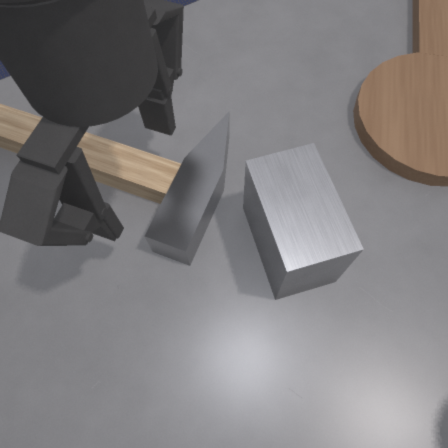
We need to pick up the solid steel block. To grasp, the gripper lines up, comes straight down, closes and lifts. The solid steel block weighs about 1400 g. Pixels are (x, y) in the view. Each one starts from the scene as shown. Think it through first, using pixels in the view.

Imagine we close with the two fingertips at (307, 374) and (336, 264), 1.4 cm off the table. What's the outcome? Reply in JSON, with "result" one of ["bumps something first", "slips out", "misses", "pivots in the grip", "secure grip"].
Way in: a finger hits the solid steel block at (340, 229).
Answer: {"result": "bumps something first"}

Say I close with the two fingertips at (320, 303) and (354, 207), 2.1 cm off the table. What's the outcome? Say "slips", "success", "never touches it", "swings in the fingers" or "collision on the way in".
Way in: clear.
The fingers overlap it by 4.1 cm from their tips.
They meet a corner or a slope.
That's too steep for friction to hold.
Answer: slips
